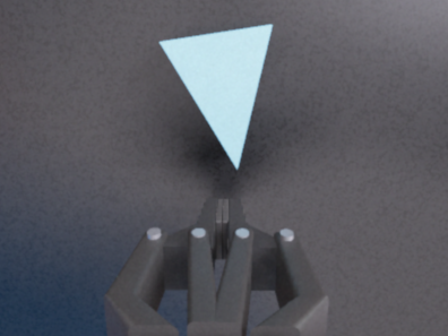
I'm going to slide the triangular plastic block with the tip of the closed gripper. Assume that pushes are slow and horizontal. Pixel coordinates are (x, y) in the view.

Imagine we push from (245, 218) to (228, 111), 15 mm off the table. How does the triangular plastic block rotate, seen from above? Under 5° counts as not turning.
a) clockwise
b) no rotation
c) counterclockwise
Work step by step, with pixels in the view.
In the view, it goes mostly up.
The center of mass is at (224, 78).
The push's line passes through the center of mass.
Pushing up, through the center of mass, slides it with almost no turn.
Answer: b
